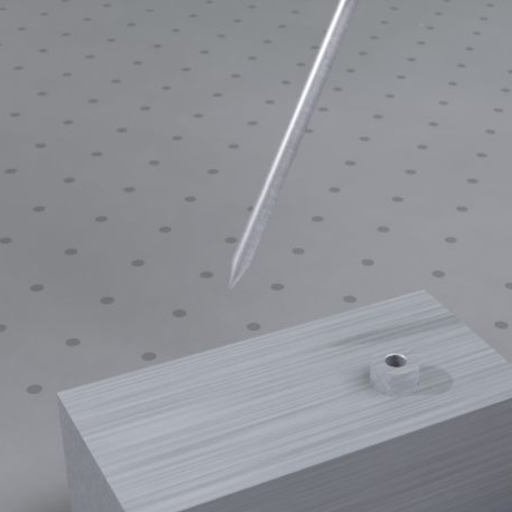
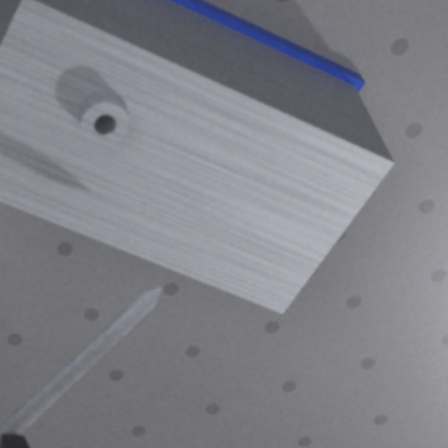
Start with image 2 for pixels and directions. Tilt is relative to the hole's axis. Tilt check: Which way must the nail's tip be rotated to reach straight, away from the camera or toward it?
The tip must be rotated 11° toward the camera.
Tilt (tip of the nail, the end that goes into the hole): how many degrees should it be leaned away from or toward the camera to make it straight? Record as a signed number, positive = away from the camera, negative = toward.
-11°
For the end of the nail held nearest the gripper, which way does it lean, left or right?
left
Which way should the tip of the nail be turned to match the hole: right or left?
Left
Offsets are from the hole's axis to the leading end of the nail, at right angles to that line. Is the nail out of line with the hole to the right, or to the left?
right
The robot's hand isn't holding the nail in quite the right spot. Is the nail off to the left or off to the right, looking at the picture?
It's off to the right.
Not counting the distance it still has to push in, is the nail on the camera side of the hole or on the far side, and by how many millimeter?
On the far side, 27 mm.
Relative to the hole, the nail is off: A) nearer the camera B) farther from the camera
B
